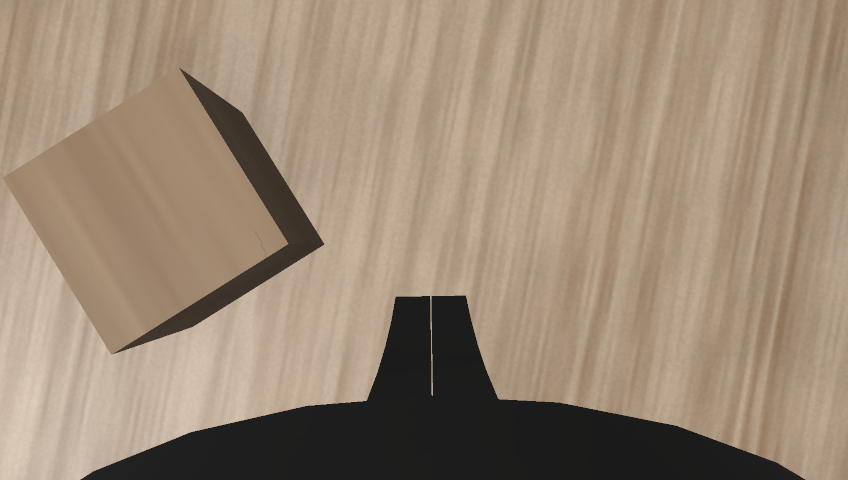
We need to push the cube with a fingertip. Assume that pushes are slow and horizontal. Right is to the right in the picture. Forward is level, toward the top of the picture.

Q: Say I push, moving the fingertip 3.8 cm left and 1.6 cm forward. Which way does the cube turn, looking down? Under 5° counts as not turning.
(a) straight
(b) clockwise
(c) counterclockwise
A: c

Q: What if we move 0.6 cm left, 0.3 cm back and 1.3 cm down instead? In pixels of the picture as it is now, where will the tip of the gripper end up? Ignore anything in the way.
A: [400, 328]
